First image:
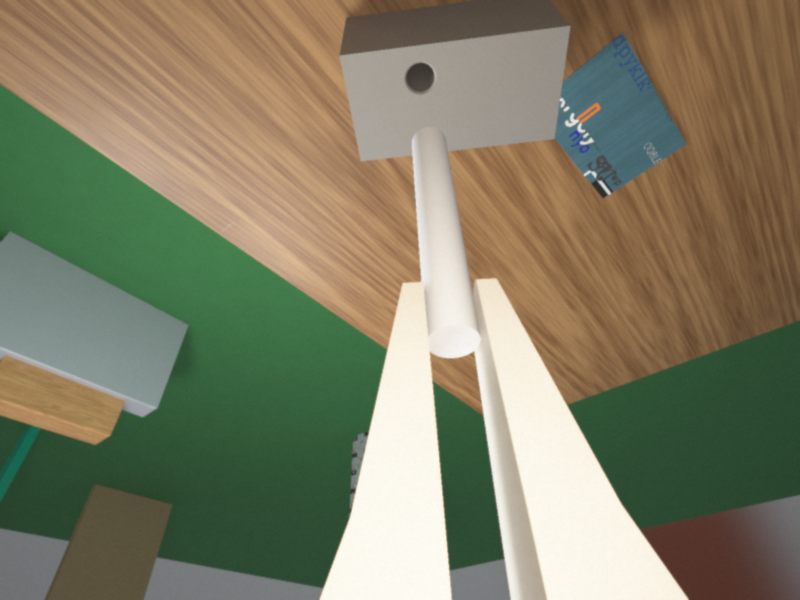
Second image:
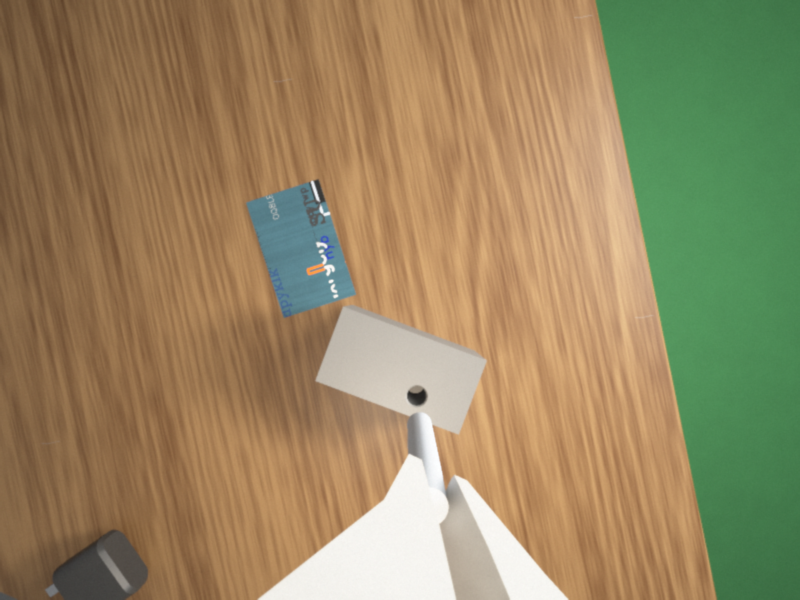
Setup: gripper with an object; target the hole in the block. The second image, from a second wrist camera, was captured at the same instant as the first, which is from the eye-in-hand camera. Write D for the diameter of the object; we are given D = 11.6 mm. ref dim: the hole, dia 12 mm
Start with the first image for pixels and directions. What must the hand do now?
Shift the object 0.9 mm away from the viewer. Then push it straight in.
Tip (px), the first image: (428, 143)
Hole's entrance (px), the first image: (420, 78)
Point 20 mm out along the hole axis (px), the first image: (423, 98)
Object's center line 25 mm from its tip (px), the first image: (433, 184)
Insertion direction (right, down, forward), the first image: [-0.03, -0.74, 0.67]
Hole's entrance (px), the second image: (416, 396)
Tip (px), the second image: (419, 424)
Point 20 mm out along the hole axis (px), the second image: (417, 404)
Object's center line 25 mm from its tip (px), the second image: (421, 441)
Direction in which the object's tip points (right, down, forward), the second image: [-0.01, -0.02, 1.00]
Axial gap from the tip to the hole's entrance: 56.2 mm
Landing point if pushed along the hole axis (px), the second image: (416, 397)
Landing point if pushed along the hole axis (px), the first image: (420, 76)
